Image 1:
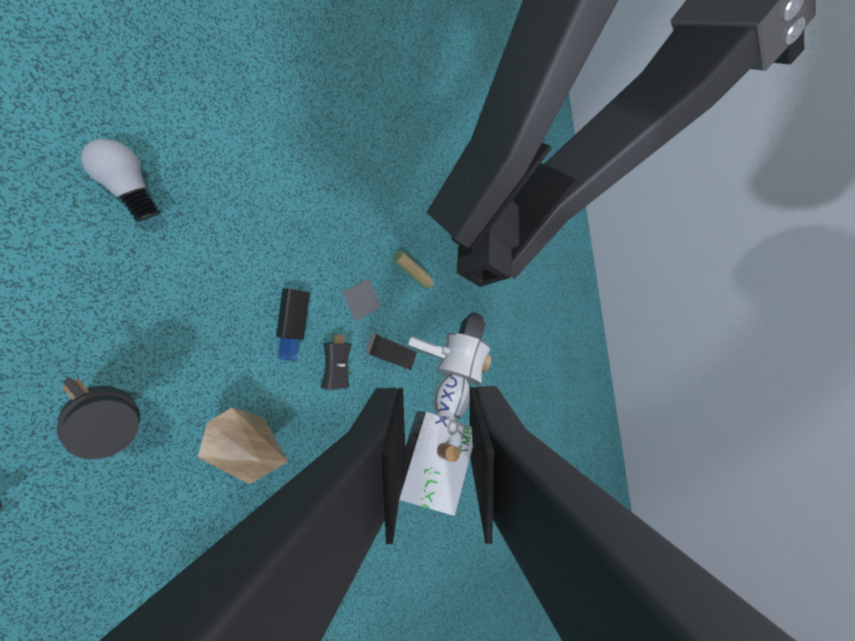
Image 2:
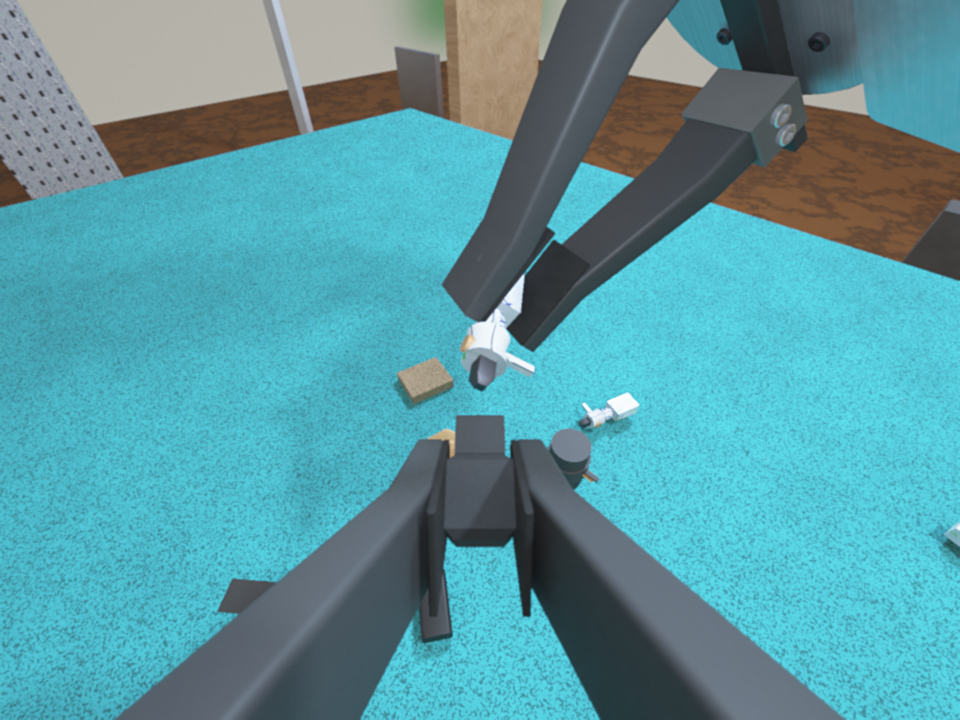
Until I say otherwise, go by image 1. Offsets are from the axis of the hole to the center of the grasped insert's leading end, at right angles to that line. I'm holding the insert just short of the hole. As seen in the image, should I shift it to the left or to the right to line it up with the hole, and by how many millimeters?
To the right, 2.0 mm

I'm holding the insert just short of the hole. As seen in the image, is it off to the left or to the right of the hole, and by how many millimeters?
To the left, 2.0 mm

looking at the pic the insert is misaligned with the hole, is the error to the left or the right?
to the left

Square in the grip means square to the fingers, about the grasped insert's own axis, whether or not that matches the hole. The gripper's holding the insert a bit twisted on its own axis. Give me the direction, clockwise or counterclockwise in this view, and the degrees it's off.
Clockwise, 18°

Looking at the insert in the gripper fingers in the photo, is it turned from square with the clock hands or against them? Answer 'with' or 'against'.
with

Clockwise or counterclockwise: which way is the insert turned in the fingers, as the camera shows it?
clockwise

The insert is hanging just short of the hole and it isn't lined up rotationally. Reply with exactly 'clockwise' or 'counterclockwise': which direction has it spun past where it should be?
counterclockwise

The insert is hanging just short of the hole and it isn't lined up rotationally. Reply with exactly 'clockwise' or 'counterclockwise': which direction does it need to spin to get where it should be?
clockwise

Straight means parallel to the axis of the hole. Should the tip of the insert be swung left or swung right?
It should be swung left.

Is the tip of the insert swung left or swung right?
It's swung right.

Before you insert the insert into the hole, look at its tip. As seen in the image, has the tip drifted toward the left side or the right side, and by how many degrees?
The right side, 13 degrees

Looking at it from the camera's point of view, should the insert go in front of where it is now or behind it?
front

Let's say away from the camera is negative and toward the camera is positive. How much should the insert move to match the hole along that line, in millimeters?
+1.5 mm
